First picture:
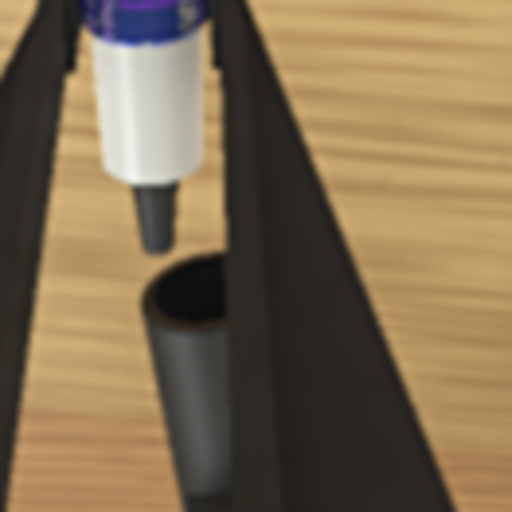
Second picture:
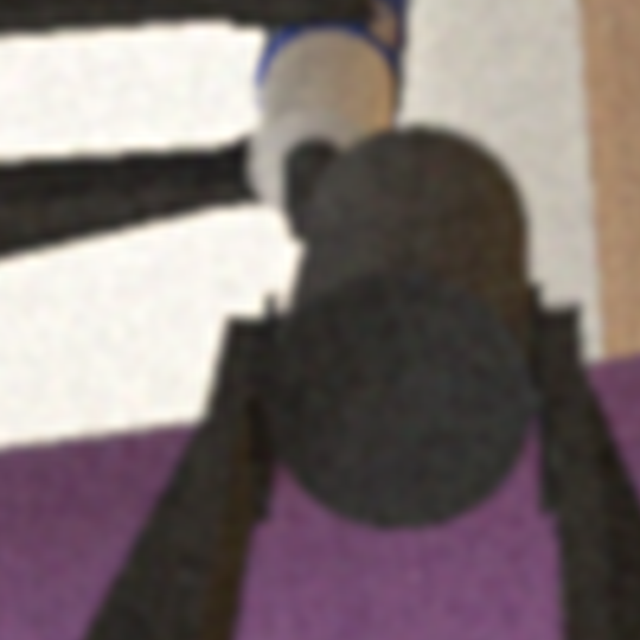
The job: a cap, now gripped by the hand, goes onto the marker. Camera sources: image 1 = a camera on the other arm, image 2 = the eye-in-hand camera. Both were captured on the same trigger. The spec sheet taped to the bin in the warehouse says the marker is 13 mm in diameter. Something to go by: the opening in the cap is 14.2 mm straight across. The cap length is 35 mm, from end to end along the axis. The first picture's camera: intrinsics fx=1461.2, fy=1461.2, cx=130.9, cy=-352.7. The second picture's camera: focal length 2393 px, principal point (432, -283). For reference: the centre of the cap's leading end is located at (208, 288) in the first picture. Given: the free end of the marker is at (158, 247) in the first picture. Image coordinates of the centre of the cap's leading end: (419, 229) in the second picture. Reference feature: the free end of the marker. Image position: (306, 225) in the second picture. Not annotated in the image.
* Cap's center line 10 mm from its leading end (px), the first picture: (222, 361)
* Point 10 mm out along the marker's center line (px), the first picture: (162, 324)
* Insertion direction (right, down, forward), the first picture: [-0.05, -0.99, -0.15]
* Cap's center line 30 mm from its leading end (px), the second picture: (401, 375)
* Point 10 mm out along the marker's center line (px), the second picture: (298, 281)
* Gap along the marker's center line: 11.9 mm
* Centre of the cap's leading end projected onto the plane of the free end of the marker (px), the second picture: (423, 165)
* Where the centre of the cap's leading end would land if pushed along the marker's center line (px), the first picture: (204, 201)

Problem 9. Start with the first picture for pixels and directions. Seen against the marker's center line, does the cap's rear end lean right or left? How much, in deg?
Right, 8°

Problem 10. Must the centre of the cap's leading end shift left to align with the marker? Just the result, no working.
Yes

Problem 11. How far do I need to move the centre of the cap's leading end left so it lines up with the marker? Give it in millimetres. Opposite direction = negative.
5.8

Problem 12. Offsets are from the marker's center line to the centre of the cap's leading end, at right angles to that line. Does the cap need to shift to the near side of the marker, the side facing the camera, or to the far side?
near

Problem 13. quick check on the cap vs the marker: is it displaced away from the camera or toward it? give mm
away from the camera, 9.8 mm
